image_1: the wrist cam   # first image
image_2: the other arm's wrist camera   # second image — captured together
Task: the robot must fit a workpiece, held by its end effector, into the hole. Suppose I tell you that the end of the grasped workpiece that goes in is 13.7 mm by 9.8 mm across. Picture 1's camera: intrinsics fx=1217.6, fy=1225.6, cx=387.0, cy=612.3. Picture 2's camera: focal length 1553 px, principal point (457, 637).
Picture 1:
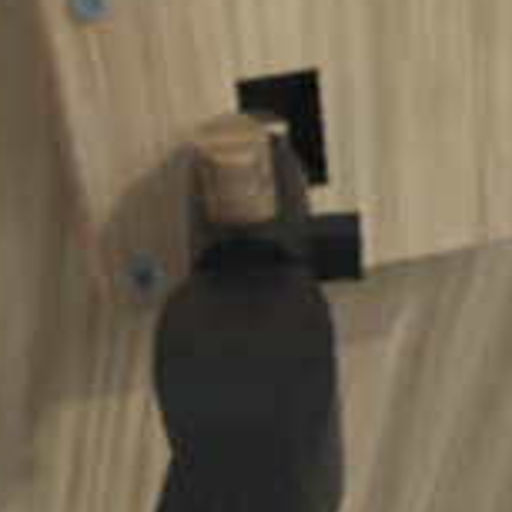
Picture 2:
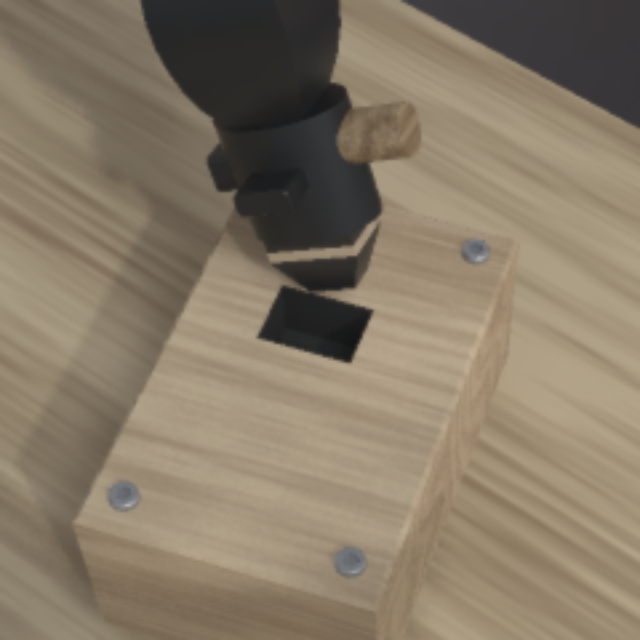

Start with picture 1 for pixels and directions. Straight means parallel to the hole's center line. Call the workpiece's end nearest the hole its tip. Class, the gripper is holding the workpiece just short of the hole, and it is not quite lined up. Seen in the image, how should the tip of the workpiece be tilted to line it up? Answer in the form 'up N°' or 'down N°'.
down 23°

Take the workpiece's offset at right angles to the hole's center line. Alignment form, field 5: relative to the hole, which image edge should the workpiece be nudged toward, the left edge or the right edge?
Right edge

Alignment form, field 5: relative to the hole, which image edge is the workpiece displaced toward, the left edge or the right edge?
Left edge

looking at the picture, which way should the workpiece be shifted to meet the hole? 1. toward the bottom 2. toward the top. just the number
1

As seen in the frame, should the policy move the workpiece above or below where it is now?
Below

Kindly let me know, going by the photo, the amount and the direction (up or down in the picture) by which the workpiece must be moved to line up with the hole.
Down, 1.5 mm

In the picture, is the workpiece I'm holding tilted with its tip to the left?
No

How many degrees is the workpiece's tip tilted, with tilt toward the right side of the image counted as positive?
12°

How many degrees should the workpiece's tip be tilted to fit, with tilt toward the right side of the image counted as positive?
-12°
